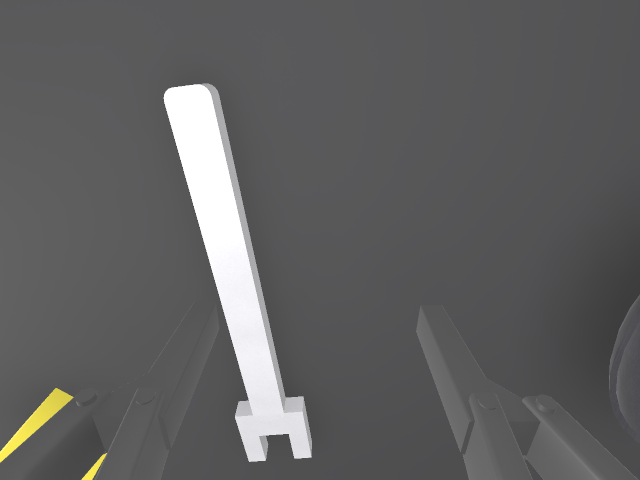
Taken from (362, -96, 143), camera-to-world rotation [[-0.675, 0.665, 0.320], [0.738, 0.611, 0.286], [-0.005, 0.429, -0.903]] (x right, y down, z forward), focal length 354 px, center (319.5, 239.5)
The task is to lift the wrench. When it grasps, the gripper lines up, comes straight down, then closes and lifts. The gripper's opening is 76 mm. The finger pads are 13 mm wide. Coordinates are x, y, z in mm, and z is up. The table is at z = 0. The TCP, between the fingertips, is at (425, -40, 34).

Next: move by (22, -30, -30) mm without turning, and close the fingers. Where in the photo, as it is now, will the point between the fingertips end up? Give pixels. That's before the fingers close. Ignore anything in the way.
(236, 268)

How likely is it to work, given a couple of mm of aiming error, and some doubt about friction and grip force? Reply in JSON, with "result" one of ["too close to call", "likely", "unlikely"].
{"result": "likely"}
